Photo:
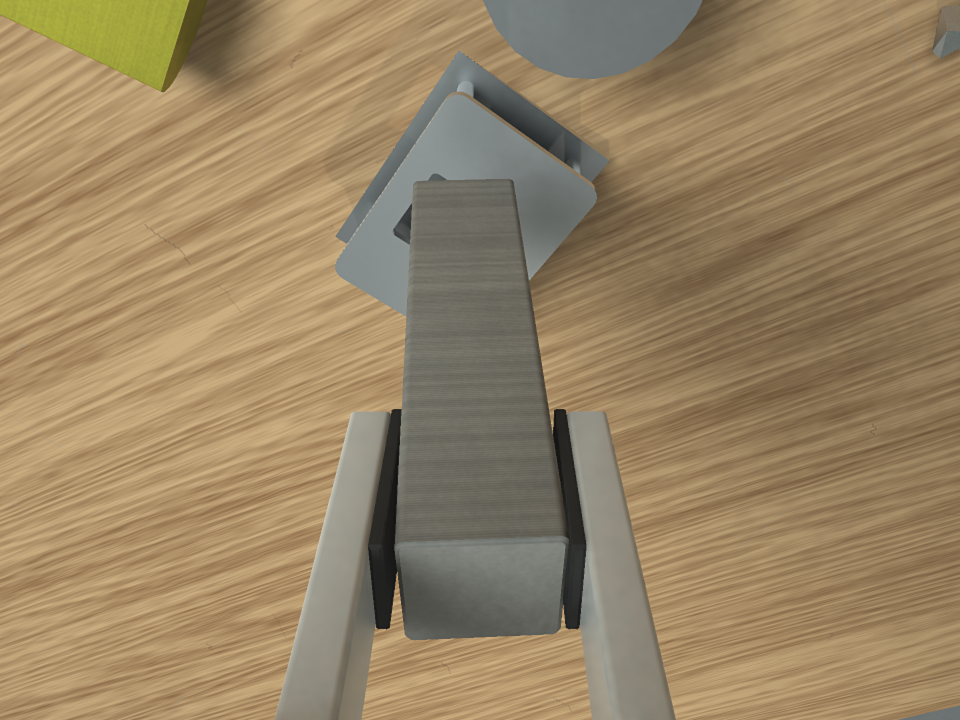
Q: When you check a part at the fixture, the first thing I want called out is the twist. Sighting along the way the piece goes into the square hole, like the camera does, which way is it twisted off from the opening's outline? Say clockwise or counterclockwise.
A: counterclockwise
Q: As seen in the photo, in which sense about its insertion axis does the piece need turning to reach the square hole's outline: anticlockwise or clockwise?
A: clockwise
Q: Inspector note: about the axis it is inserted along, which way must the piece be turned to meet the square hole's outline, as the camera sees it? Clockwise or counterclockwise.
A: clockwise
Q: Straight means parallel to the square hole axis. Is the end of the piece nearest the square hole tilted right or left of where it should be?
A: left
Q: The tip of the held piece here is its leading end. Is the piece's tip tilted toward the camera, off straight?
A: Yes.
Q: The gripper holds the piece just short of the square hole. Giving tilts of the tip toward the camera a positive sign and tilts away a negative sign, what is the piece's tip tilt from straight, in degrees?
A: +3°
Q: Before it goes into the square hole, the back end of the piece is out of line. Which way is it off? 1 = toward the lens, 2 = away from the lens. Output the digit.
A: 2
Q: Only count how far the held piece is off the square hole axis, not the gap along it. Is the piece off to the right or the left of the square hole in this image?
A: The right
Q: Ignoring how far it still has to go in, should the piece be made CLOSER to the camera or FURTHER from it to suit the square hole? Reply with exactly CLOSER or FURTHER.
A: FURTHER
